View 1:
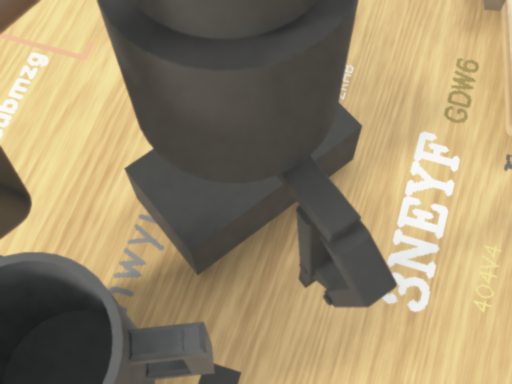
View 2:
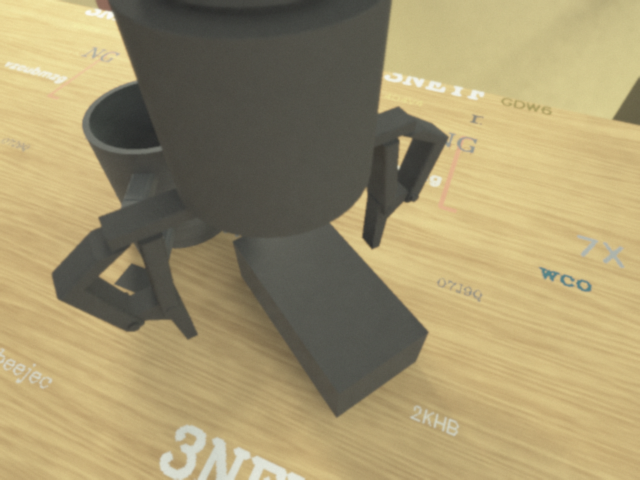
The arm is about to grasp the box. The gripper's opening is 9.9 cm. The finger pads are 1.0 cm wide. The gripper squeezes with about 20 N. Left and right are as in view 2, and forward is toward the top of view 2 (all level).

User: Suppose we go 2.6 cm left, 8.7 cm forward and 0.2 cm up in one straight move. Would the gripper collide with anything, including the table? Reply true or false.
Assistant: true
